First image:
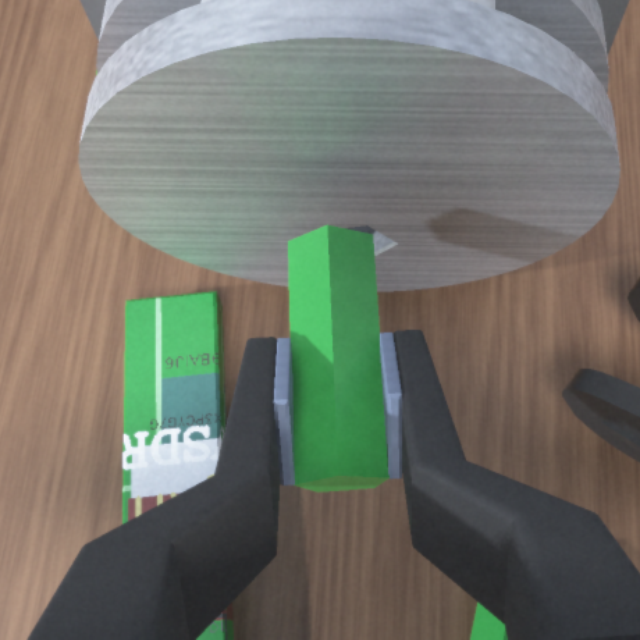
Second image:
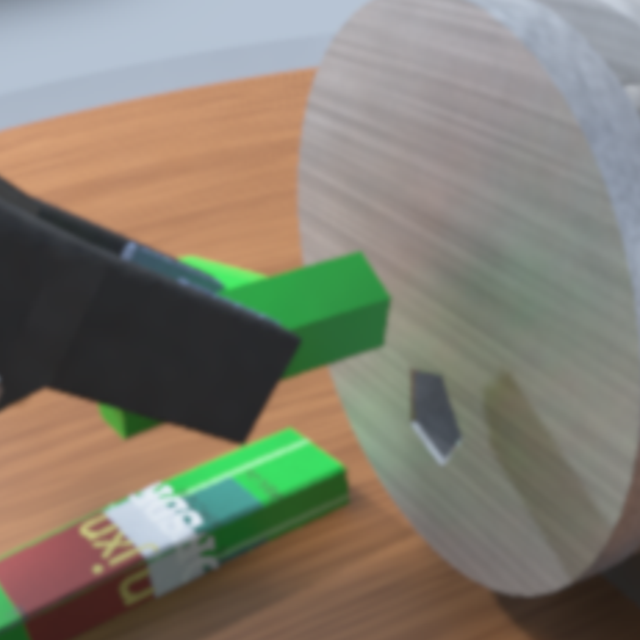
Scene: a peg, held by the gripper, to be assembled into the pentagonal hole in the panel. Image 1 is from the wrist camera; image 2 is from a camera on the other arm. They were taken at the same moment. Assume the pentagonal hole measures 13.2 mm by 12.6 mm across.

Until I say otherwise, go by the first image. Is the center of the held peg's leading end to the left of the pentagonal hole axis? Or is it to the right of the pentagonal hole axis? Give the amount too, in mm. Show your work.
Tip at (331,243), pentagonal hole at (354,243)
Gap along the axis ≈ 8.2 mm
Pushed straight in, it lands at (334,194)
Its miss has a component of 21.7 px to the left
Scale that way ≈ 6.2 px/mm
Offset = 21.7 / 6.2 = 3.5 mm
So: 3.5 mm left
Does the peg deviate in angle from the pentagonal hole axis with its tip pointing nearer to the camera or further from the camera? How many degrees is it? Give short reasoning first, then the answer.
Tip at (331,243)
30 mm back along its center line: (341,448)
If it were straight, that would be at (323,448)
The difference has a component of 0.2 px nearer to the camera
At about 1.47 px/mm, that's 0.2 / 1.47 = 0.1 mm
Its tail end leans asin(0.1 / 30) = 0° that way
So: 0 deg
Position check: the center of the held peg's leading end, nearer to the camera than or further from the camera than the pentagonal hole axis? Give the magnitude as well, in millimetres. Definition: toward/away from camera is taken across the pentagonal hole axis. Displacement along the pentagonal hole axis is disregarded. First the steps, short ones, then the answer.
The first image: tip at (331,243), pentagonal hole at (354,243)
The second image: tip at (364,299), pentagonal hole at (432,414)
Let g be the gap along the axis, d the offset away from the first image's camera, and s the offset to the right in the first image
s ≈ -3.5 mm
In the first image it looks 0.2 mm out along the axis: 0.91 g + 0.41 d + 0.01 s = 0.2
In the second image it looks -16.5 mm across the axis (down is positive): 0.8 d + 0.6 s = -16.5
Solving: g = 8.4 mm, d = -18.0 mm
So: 18.0 mm nearer
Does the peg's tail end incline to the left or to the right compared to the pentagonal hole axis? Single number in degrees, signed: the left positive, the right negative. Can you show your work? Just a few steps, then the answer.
Tip at (331,243)
30 mm back along its center line: (341,448)
If it were straight, that would be at (323,448)
The difference has a component of 17.8 px to the right
At about 7.49 px/mm, that's 17.8 / 7.49 = 2.4 mm
Its tail end leans asin(2.4 / 30) = 5° that way, so its tip points to the left
So: -5
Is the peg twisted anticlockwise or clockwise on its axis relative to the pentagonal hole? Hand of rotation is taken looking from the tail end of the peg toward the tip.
anticlockwise
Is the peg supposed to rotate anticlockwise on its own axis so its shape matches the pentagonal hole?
no
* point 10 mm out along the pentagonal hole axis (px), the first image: (352,298)
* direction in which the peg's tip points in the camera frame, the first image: [-0.06, -0.90, 0.43]
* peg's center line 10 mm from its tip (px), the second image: (294,321)
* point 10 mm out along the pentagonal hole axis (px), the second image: (367,435)
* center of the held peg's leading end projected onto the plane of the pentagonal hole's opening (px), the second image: (421,285)
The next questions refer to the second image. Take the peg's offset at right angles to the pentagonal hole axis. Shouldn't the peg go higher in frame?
No
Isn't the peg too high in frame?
Yes
